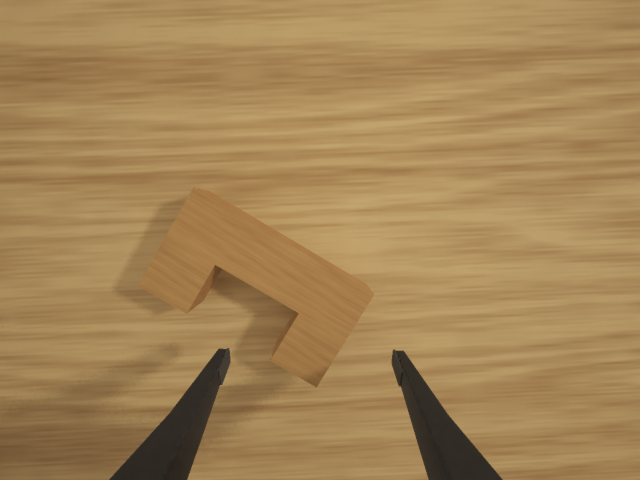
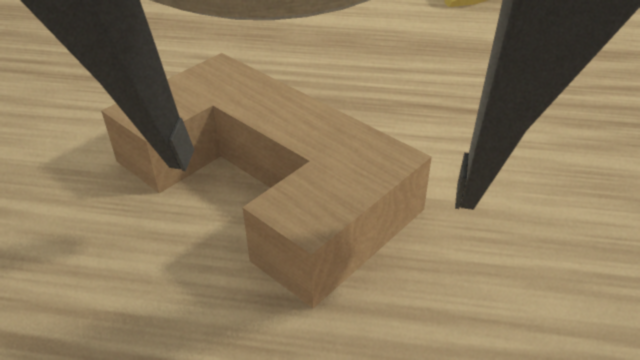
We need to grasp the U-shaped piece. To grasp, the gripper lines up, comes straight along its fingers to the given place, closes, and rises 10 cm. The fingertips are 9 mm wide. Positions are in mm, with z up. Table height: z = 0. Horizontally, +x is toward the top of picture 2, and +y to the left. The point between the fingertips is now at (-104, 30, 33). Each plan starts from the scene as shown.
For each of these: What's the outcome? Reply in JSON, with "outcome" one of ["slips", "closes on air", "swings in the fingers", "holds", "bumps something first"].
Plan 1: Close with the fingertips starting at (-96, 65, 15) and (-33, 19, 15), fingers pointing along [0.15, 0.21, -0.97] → {"outcome": "holds"}
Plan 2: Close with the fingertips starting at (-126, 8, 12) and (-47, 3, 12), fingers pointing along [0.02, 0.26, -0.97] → {"outcome": "slips"}
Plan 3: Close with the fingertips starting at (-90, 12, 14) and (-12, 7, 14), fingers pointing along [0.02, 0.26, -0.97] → {"outcome": "bumps something first"}
